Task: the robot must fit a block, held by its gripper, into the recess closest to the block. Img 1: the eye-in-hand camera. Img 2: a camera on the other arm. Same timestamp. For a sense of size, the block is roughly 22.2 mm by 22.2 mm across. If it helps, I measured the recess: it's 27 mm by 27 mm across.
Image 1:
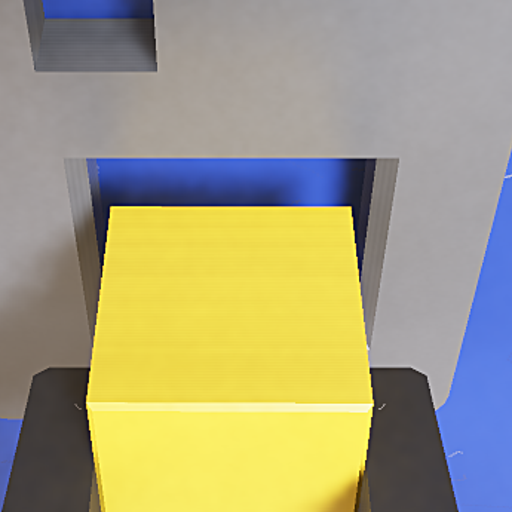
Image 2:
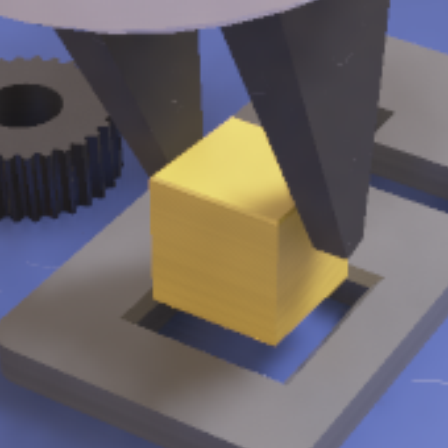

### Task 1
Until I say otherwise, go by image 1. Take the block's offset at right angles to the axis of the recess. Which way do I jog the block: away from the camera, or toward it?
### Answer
toward

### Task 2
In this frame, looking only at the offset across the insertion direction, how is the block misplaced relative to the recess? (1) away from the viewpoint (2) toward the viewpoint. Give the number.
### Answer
1

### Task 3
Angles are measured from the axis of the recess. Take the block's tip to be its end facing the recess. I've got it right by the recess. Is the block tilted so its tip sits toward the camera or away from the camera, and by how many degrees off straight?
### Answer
Tip away from the camera, 4°
